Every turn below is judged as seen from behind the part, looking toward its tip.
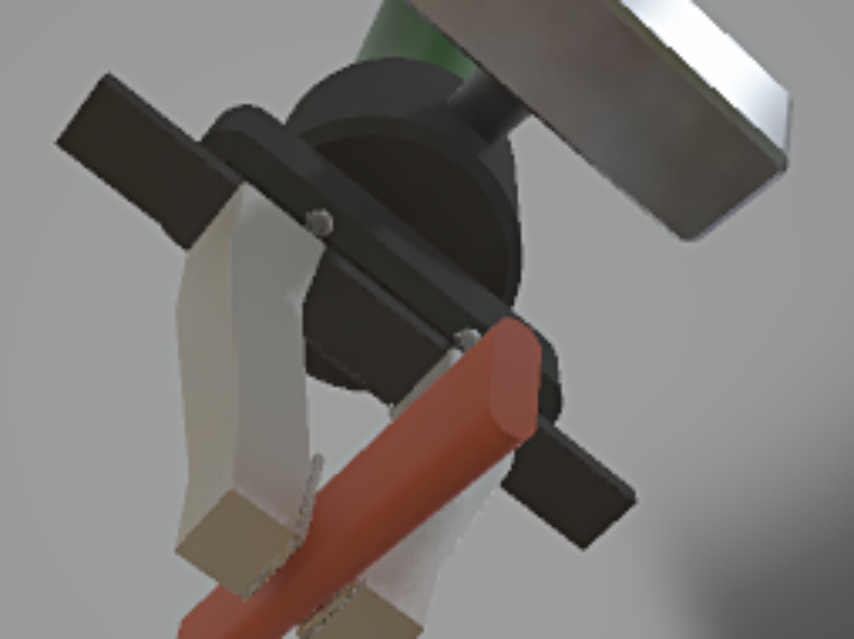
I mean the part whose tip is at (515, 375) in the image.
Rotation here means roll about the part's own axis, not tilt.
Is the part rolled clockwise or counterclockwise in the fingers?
Clockwise
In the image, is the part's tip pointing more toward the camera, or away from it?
Toward
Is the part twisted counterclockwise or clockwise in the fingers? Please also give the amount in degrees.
Clockwise, 10.0°
